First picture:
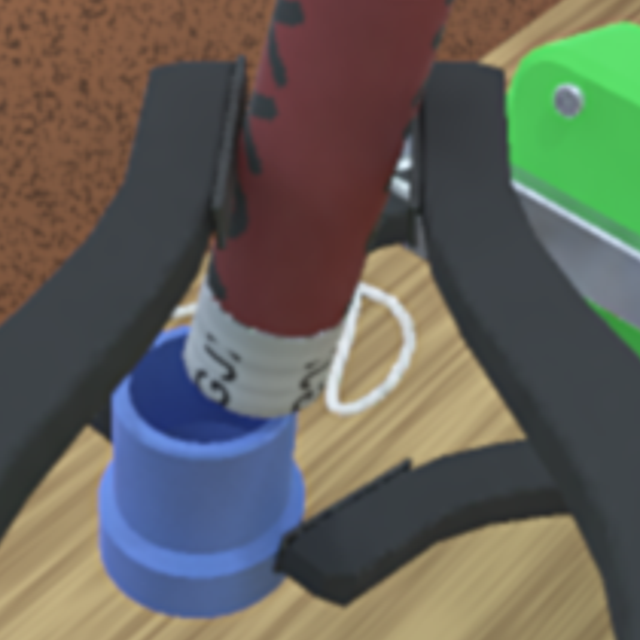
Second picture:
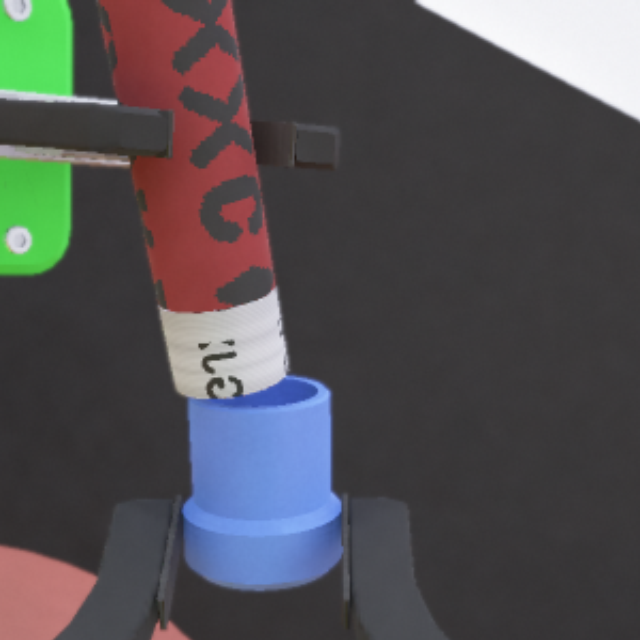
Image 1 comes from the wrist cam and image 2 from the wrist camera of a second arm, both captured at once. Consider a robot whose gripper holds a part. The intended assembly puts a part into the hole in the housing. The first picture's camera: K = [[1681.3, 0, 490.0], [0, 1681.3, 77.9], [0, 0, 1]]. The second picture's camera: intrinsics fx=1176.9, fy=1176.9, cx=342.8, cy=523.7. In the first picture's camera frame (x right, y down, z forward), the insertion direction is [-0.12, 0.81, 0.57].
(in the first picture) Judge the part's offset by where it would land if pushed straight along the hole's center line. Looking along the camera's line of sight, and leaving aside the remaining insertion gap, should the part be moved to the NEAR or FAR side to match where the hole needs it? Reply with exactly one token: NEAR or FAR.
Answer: NEAR

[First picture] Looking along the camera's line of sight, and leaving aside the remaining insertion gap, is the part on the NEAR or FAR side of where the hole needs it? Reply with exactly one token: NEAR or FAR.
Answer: FAR

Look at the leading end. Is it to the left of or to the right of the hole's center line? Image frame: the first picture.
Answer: right

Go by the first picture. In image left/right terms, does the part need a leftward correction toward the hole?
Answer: Yes

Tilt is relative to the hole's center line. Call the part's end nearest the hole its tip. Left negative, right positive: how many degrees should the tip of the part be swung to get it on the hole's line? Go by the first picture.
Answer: 9°

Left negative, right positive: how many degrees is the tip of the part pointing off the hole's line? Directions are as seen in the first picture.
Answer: -9°

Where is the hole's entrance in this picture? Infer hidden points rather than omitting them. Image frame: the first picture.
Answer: (207, 385)

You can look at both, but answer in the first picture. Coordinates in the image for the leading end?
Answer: (256, 364)

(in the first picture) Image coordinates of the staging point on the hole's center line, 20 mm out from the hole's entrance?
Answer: (213, 232)

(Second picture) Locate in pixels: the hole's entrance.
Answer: (259, 391)

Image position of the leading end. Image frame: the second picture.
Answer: (232, 379)

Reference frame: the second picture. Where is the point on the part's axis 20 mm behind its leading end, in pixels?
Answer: (203, 219)

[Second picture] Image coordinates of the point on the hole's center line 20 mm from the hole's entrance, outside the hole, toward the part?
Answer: (254, 232)

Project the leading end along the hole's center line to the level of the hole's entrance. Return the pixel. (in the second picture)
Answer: (233, 398)

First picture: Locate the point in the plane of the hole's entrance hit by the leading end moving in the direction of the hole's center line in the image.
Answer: (255, 382)
